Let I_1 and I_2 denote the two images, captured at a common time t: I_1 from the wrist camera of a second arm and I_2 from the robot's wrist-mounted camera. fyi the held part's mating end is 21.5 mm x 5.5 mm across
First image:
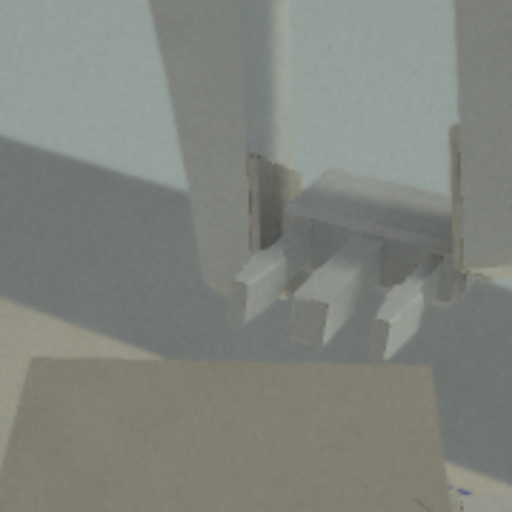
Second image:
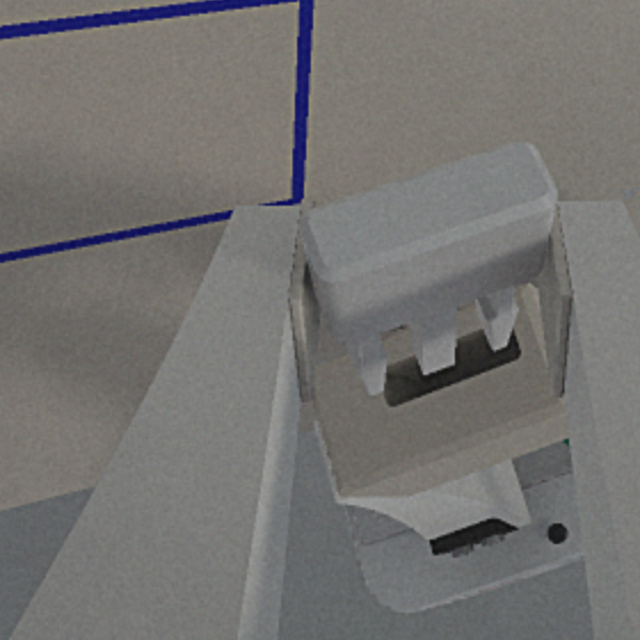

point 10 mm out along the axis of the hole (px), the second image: [427, 356]
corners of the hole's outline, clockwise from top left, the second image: [376, 370], [509, 317], [523, 357], [388, 409]
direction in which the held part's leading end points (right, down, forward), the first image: [-0.39, 0.46, -0.80]
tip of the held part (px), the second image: [431, 352]

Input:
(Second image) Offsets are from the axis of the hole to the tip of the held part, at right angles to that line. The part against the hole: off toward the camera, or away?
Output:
toward the camera
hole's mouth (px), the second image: [448, 363]

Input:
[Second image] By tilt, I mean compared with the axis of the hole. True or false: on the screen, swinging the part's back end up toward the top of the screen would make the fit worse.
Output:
True
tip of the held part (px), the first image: [306, 322]
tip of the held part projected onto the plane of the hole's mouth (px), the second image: [479, 371]

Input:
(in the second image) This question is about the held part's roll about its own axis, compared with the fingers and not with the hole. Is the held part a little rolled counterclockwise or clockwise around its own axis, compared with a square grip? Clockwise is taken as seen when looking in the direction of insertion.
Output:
counterclockwise
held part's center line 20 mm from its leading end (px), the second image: [430, 291]

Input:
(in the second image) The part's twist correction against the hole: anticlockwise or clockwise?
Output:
The twist correction is clockwise.

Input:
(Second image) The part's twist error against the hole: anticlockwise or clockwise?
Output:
The twist error is anticlockwise.
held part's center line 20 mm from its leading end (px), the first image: [360, 265]
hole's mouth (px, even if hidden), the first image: [266, 460]

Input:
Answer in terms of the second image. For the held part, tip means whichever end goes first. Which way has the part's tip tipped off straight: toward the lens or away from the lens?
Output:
Away from the lens, by 11°.

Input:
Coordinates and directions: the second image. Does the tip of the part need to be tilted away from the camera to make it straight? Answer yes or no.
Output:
no
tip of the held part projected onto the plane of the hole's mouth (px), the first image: [308, 439]

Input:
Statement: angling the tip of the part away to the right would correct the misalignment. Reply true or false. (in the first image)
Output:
true

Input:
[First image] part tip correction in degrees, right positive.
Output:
20
